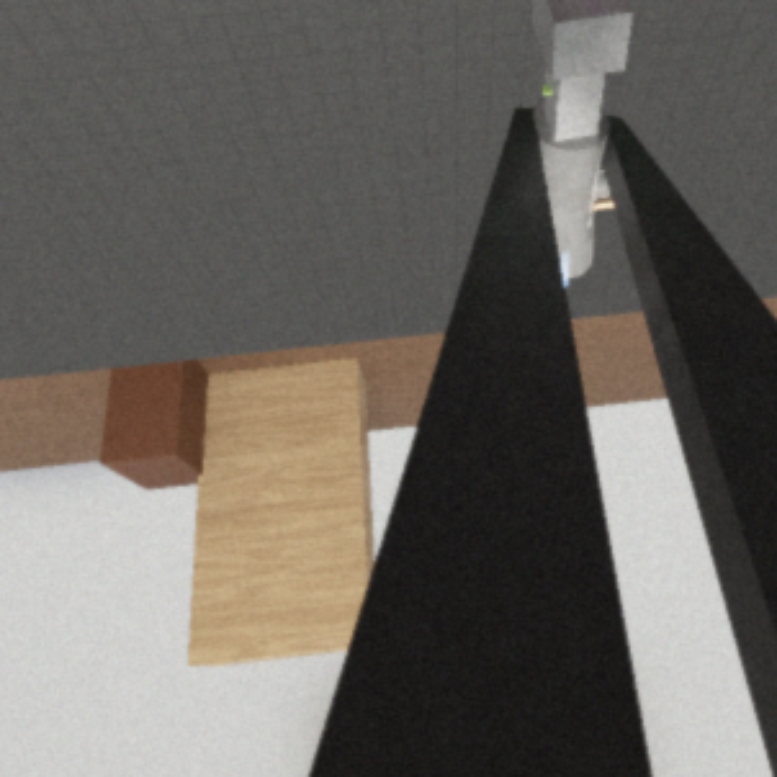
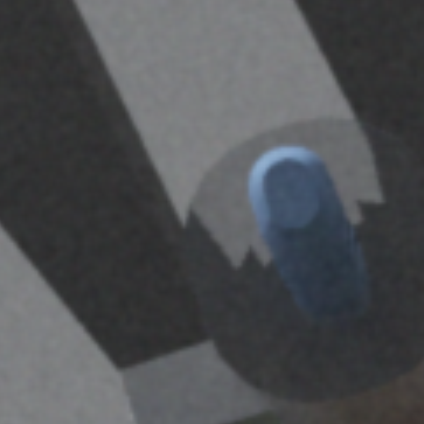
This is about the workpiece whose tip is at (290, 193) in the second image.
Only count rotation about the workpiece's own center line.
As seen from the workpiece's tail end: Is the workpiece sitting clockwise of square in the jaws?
No

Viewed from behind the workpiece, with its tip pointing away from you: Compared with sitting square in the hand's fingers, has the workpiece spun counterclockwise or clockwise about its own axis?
Counterclockwise
